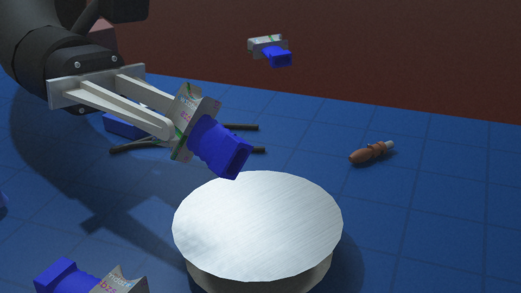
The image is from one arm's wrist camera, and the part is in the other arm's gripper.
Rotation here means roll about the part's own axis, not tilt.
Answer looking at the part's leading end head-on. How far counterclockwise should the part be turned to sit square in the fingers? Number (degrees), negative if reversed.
28.2
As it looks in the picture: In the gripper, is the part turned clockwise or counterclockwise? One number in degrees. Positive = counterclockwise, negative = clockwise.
-28.2
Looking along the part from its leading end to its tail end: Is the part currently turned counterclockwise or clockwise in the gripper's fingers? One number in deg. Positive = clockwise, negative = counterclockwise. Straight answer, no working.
28.2
